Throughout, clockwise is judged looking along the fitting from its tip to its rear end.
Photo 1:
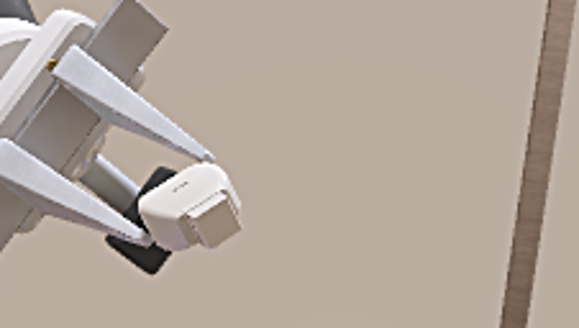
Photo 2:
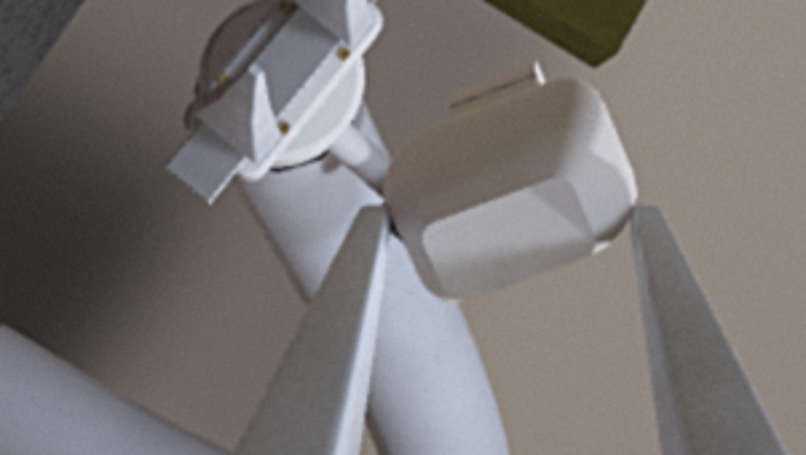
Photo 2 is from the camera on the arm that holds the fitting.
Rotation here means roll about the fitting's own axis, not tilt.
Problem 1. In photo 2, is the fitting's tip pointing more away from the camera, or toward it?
Away
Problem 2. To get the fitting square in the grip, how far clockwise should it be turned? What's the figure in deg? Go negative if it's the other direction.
-22
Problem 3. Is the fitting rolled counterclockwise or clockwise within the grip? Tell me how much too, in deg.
Clockwise, 22°
